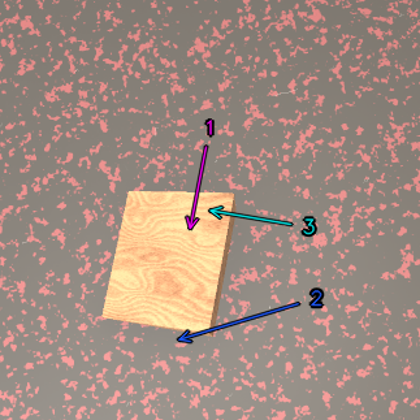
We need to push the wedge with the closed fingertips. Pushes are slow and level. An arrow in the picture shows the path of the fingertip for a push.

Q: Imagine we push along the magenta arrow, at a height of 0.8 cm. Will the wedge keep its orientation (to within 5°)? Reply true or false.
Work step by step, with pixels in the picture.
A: The push goes from (206, 146) to (190, 228).
In the picture, it goes mostly down.
The center of mass is at (182, 262).
The push's line passes through the center of mass.
Pushing down, through the center of mass, slides it with almost no turn.
Answer: true
